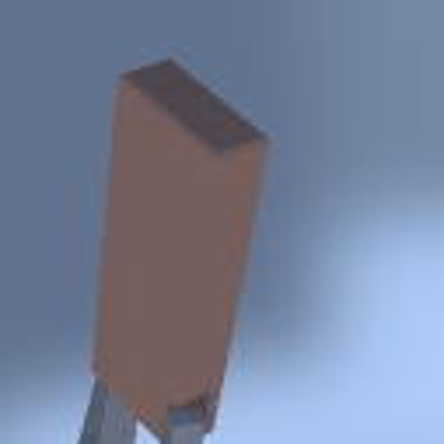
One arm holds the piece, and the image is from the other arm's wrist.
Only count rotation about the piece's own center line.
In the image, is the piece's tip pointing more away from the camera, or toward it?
Toward

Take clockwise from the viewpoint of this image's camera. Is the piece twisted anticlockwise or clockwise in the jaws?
Anticlockwise
